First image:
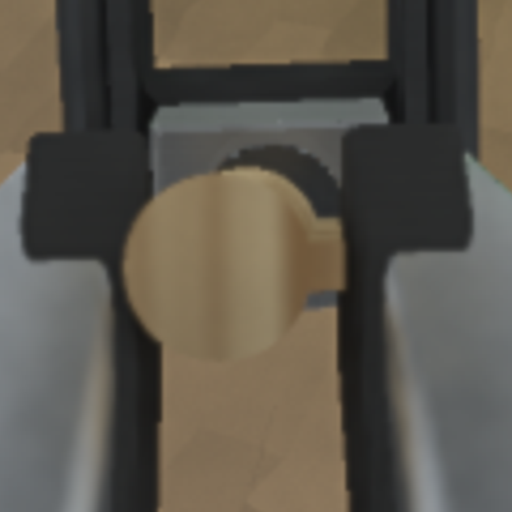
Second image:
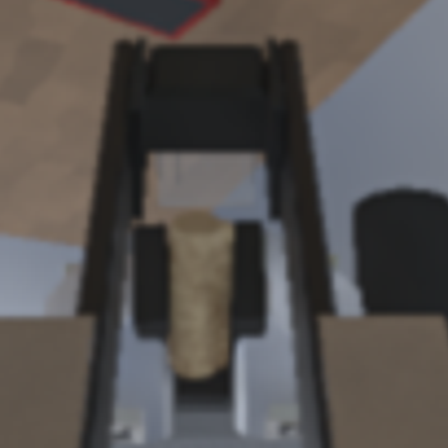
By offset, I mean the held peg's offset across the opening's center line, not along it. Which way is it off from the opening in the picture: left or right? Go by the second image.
Left

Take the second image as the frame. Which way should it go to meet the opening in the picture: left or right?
Right

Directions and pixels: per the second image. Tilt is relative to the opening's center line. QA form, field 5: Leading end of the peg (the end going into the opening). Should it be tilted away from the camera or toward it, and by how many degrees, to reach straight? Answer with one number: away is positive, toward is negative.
-10°
